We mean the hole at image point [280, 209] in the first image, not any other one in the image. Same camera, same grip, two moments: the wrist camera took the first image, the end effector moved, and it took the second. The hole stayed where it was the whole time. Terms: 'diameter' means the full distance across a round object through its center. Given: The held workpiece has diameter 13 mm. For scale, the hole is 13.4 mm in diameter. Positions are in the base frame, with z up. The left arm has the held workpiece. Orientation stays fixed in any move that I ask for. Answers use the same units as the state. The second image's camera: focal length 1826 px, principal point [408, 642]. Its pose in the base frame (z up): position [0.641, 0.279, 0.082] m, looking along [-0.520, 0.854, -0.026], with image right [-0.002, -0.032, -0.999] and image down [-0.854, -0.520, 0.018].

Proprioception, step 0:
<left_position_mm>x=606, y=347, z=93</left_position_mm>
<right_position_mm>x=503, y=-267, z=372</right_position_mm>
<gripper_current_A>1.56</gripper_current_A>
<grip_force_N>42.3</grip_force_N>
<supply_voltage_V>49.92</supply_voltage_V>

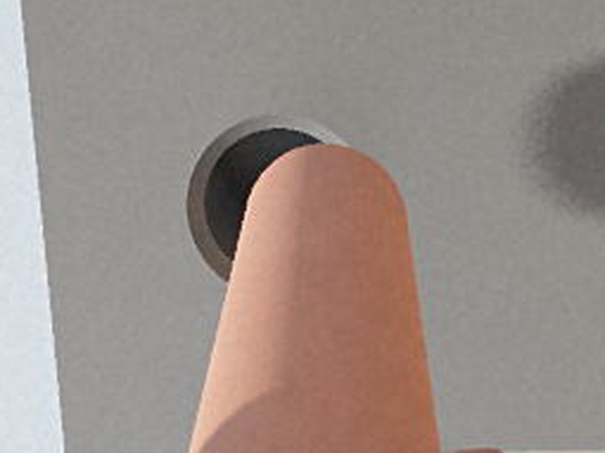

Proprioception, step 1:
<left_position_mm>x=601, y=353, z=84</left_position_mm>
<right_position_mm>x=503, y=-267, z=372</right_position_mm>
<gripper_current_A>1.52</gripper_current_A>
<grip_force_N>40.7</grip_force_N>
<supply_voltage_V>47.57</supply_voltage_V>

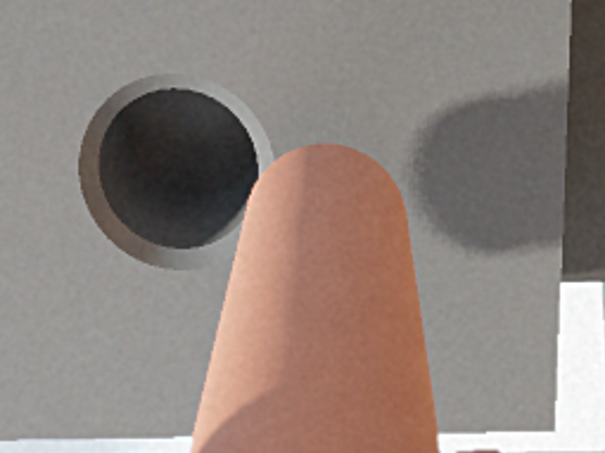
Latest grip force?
40.7 N
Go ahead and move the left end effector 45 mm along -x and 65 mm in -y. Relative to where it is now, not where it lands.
x=-45, y=-65, z=0
